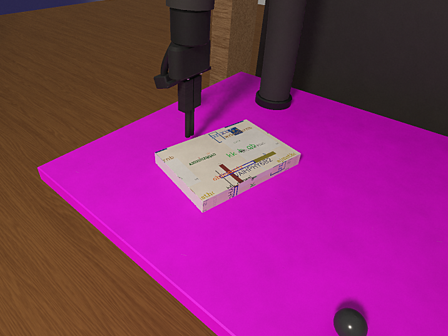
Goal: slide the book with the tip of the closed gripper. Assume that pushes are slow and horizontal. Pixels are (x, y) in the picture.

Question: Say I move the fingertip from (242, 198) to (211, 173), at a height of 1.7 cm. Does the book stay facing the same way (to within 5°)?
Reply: No
